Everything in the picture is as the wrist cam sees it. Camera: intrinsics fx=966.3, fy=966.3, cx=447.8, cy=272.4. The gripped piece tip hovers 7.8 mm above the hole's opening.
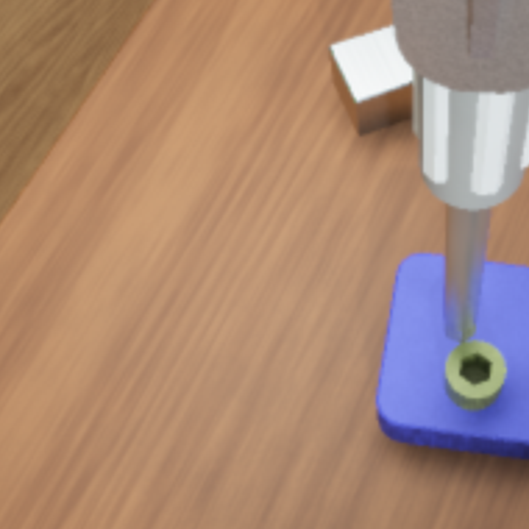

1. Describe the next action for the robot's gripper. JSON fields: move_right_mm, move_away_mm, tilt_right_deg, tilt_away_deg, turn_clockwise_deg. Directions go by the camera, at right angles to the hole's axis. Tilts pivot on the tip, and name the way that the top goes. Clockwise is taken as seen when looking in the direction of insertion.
{"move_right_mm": 6.0, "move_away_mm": -7.3, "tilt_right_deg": 1, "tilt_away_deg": 0, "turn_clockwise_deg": 12}

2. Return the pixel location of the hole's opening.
(475, 368)

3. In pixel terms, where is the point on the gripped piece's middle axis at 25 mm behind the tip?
(462, 290)

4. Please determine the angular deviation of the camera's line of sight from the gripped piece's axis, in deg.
21

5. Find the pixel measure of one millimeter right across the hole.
3.9

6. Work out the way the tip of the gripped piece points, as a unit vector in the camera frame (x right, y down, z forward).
[-0.02, 0.41, 0.91]

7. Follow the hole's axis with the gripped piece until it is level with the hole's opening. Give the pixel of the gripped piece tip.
(457, 338)
